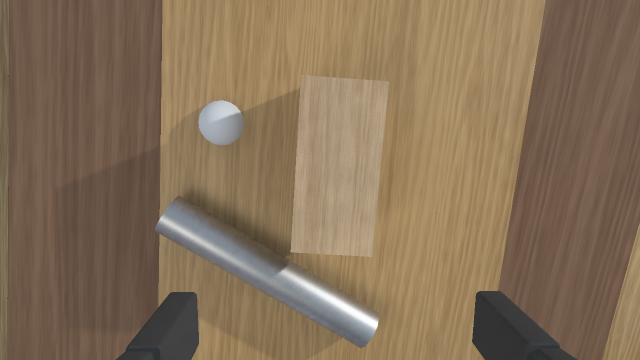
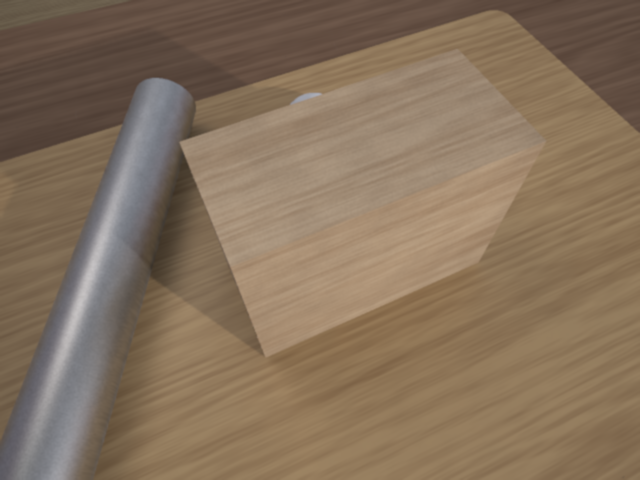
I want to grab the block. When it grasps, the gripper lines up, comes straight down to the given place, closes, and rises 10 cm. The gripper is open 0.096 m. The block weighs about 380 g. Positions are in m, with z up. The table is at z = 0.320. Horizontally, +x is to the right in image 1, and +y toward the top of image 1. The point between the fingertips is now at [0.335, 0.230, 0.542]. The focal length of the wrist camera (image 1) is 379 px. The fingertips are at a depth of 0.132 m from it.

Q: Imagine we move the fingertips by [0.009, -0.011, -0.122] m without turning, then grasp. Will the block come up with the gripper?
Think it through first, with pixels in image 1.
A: Open fingertips: [266, 238] and [409, 238]
Their height above the table: 0.101 m
Way in: clear.
Between the pads: nothing. They close 0.009 m short of it.
Answer: No
